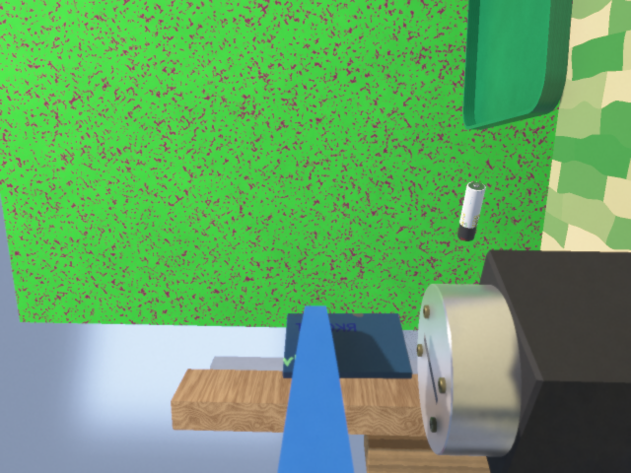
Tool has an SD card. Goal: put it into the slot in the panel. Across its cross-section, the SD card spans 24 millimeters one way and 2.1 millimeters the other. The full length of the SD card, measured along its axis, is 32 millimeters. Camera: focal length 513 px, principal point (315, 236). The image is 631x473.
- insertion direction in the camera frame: [1.00, 0.02, -0.02]
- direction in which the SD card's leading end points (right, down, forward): [1.00, 0.00, 0.00]
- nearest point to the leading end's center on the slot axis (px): (398, 366)
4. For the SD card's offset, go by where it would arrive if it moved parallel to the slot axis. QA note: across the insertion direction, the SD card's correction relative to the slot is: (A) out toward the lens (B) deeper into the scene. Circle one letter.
B
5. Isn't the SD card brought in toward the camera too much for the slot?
Yes
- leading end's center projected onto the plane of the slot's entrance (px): (439, 344)
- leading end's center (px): (404, 343)
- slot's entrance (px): (430, 366)
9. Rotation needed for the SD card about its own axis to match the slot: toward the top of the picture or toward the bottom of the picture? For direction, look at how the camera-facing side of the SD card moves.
down
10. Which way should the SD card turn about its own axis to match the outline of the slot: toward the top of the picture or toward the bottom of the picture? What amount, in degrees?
down, 8°
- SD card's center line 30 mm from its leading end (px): (292, 343)
